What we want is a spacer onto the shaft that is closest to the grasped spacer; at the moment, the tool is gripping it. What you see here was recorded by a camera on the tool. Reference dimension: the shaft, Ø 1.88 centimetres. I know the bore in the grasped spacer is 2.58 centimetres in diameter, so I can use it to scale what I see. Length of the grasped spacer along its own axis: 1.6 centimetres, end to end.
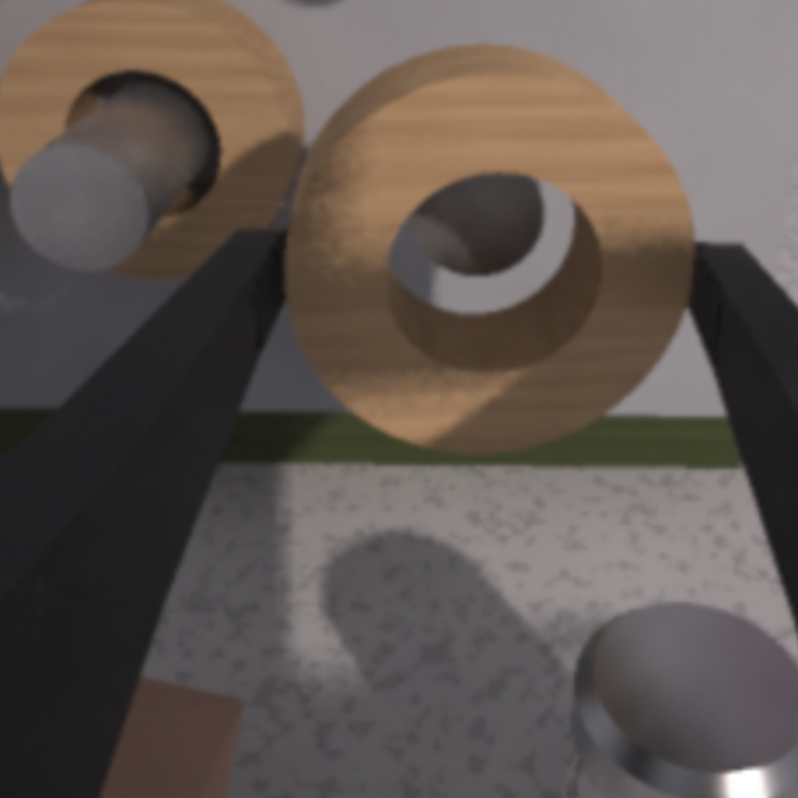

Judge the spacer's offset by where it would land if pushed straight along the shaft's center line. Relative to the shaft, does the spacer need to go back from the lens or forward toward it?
Back from the lens, 1 mm.

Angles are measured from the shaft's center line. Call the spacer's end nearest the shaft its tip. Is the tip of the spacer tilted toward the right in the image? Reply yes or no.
no
